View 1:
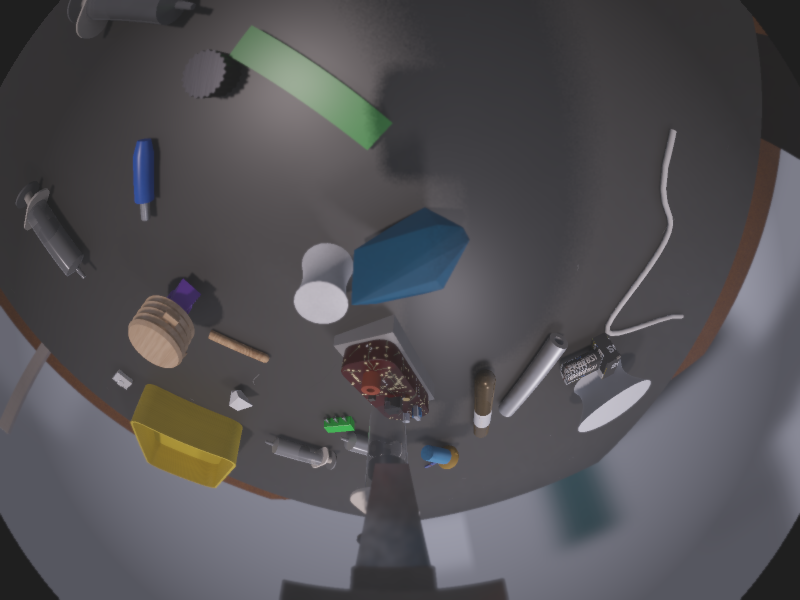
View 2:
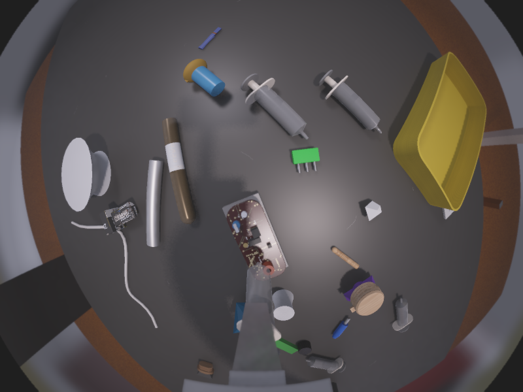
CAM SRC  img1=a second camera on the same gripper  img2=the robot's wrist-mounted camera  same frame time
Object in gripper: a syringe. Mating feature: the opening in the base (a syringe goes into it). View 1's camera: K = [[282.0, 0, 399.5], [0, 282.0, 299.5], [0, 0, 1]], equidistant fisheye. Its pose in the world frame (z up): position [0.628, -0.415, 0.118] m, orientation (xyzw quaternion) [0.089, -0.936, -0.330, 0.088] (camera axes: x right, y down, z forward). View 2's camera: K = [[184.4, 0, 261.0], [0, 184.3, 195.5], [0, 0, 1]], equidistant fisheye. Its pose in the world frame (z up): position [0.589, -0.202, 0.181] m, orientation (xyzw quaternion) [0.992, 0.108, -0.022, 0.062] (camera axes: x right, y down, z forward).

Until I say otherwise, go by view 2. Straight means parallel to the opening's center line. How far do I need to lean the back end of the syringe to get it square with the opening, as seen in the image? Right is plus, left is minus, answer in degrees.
6°
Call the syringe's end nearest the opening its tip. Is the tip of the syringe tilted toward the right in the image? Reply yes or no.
yes
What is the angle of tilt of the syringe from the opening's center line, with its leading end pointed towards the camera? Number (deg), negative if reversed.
+19
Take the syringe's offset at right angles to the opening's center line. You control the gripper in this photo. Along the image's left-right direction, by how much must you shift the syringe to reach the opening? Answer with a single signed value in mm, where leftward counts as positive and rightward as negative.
-7.6 mm
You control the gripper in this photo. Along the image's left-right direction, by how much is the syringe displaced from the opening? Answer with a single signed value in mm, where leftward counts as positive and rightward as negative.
+7.6 mm
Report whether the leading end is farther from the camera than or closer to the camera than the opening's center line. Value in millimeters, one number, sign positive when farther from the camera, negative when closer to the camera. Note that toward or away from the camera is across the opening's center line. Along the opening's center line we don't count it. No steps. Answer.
-10.5
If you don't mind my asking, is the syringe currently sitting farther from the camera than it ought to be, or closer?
closer
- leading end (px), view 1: (387, 402)
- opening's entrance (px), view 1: (370, 390)
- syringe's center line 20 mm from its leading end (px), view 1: (387, 429)
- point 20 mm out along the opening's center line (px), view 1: (367, 423)
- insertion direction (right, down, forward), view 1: [0.02, -0.67, 0.74]
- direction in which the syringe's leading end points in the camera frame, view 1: [-0.03, -0.39, 0.92]
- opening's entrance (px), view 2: (268, 270)
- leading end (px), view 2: (258, 263)
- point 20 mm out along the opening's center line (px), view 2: (271, 281)
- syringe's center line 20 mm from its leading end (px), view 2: (258, 280)
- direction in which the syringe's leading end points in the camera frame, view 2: [-0.03, -0.39, 0.92]
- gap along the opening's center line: 2.6 mm
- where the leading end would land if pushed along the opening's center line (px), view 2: (258, 261)
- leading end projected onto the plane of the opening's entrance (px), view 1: (387, 398)
